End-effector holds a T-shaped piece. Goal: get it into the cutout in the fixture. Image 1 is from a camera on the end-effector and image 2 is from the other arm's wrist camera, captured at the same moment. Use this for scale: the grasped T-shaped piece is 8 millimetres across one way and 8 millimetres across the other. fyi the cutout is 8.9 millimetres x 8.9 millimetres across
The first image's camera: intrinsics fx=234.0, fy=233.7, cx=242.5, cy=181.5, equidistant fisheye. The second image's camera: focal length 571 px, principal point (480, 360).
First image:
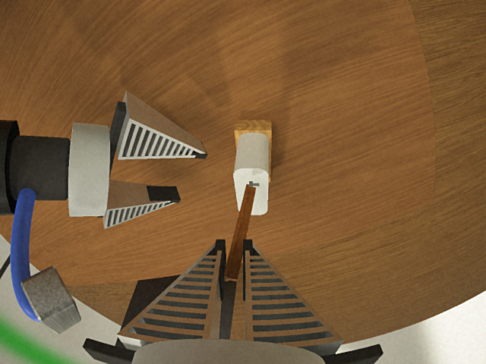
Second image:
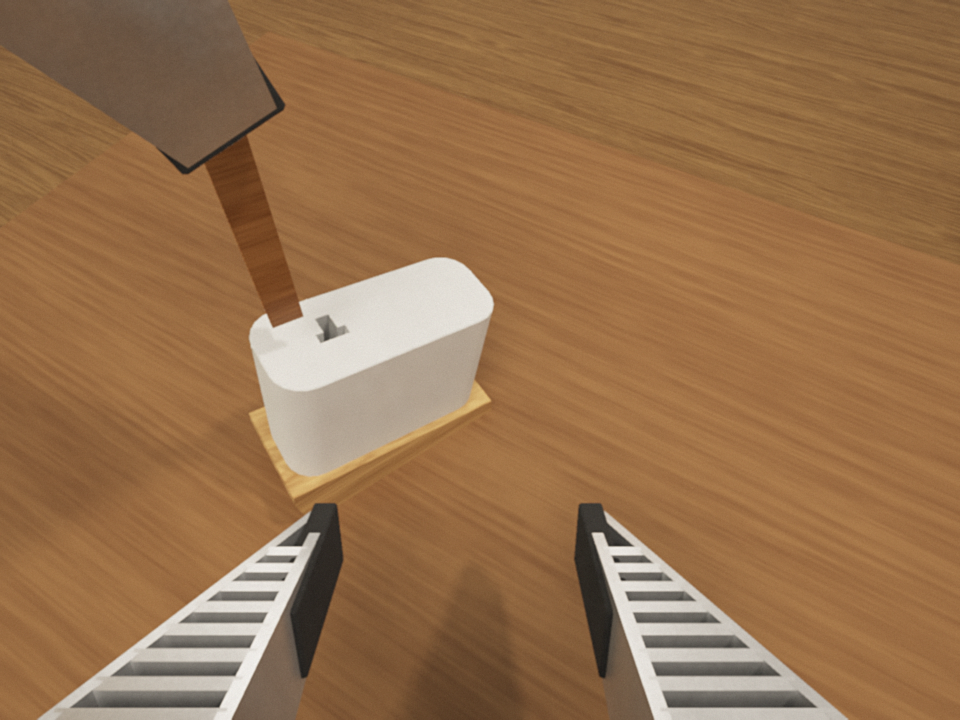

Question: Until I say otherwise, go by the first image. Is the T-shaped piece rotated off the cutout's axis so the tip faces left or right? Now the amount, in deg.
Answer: Right, 6 degrees
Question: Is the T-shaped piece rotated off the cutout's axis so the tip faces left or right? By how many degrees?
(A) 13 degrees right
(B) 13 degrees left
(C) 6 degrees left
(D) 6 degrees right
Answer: D
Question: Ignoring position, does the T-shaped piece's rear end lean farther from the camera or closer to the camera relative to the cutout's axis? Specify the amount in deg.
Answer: Closer, 8 degrees
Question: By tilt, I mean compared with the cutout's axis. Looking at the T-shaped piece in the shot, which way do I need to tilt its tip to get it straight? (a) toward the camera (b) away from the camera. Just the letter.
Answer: a
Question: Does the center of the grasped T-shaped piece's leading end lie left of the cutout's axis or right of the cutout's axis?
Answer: Left
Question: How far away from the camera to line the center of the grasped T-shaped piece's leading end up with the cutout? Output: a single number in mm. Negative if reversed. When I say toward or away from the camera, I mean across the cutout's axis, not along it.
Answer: 12.4
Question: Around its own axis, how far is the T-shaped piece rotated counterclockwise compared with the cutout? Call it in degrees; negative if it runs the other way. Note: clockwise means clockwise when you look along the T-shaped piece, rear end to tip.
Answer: -4
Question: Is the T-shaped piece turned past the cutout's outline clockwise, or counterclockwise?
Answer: clockwise
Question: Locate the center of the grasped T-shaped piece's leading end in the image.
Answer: (251, 188)
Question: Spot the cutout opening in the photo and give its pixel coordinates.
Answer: (254, 184)
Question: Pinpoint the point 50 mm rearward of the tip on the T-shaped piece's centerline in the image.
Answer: (239, 238)
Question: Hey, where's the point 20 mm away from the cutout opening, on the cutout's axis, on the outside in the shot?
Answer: (253, 203)
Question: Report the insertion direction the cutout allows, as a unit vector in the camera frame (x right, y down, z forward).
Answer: [0.07, -0.76, 0.64]
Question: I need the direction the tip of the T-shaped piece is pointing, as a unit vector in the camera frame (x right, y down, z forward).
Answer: [0.17, -0.65, 0.74]
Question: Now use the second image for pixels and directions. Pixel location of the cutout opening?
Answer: (328, 326)
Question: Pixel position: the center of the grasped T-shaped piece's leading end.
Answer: (282, 311)
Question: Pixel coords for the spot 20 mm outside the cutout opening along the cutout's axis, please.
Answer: (325, 275)
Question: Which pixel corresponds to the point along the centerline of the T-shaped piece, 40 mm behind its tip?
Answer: (239, 193)
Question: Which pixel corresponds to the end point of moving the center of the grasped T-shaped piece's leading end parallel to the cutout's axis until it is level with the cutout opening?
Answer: (288, 346)
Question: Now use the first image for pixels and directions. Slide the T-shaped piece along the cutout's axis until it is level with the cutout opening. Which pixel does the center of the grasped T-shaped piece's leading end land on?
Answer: (252, 175)
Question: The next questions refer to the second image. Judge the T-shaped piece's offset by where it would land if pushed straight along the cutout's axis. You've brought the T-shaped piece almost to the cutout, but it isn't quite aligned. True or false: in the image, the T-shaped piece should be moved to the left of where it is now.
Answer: False
